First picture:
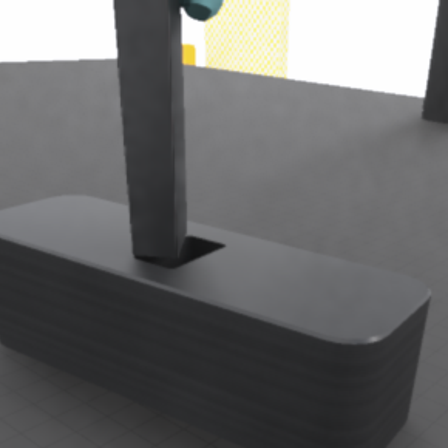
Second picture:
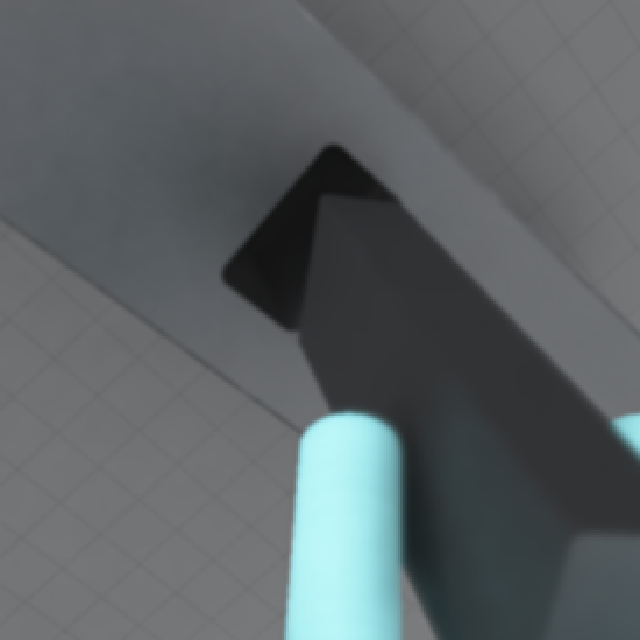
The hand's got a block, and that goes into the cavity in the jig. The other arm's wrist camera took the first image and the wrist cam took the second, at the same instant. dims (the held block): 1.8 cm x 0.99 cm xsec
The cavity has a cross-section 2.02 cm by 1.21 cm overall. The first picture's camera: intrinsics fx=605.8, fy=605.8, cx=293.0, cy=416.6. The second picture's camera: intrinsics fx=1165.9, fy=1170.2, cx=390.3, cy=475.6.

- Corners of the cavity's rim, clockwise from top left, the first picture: x=129, y=257, x=188, y=234, x=229, y=245, x=172, y=269
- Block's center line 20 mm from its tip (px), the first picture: x=156, y=150
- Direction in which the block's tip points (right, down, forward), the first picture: [-0.08, 0.81, 0.58]
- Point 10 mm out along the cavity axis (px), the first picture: x=178, y=206

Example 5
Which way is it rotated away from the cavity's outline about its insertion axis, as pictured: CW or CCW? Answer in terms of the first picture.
CCW

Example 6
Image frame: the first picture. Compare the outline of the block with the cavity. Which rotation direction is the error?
Counterclockwise
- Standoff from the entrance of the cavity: 0.6 mm
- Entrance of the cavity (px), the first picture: x=181, y=251
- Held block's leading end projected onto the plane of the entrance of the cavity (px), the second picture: x=349, y=274
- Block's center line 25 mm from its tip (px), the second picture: x=402, y=354

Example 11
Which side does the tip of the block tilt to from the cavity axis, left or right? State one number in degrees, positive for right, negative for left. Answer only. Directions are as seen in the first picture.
-1

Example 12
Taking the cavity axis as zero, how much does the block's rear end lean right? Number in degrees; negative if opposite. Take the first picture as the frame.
1
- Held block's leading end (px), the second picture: x=350, y=276

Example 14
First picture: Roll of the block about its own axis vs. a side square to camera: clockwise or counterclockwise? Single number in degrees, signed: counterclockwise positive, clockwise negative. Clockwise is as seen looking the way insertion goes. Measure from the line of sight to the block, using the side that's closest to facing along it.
-10
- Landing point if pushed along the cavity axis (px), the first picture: x=161, y=245

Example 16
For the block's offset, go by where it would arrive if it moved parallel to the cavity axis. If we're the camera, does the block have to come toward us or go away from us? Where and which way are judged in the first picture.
toward us

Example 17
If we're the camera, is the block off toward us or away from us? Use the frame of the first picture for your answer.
away from us
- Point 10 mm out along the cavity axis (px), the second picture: x=331, y=269

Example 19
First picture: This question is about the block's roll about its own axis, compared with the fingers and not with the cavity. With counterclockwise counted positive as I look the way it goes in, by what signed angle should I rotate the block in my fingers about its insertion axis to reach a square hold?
11°

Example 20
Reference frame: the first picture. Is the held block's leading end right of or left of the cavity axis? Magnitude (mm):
4.4 mm left

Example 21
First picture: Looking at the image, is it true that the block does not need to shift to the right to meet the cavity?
No
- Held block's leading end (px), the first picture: x=161, y=242

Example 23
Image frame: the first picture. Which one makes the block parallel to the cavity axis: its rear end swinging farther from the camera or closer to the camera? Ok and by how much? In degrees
1 degree farther

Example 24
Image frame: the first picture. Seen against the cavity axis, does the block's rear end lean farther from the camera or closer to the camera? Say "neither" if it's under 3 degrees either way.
neither
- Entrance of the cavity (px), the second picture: x=312, y=241

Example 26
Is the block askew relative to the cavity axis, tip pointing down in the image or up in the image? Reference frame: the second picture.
Down

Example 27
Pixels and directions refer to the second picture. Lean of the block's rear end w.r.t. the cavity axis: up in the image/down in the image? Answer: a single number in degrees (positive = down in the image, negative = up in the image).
-2
